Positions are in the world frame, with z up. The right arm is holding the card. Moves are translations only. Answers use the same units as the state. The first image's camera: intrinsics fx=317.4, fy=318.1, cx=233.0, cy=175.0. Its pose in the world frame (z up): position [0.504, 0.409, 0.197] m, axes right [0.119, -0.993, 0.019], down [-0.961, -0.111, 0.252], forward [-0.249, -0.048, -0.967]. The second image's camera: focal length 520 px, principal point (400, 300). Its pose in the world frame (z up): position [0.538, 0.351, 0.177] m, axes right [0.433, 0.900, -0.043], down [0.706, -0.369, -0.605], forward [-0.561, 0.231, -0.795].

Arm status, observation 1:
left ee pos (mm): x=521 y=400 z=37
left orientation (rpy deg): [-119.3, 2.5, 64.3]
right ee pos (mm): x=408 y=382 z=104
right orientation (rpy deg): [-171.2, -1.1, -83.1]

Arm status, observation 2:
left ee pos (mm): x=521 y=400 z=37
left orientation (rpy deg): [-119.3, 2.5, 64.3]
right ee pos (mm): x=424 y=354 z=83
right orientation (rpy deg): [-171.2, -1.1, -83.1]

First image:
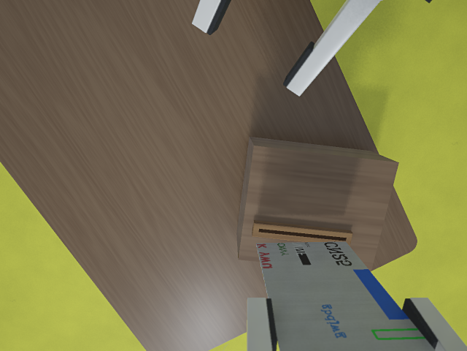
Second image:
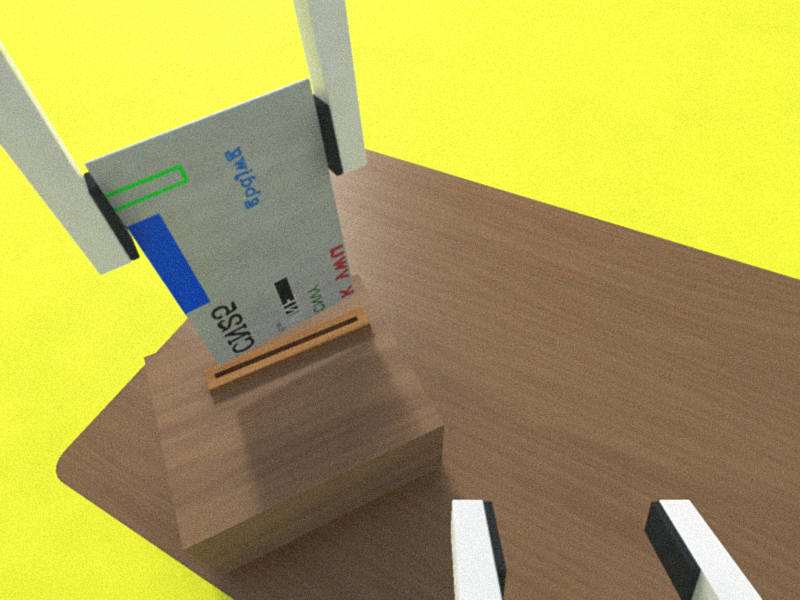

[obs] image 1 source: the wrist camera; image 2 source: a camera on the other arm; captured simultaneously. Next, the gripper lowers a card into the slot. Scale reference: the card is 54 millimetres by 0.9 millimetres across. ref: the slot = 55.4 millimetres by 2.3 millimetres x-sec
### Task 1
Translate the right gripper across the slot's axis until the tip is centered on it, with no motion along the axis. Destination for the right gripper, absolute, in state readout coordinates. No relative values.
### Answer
x=426 y=351 z=83
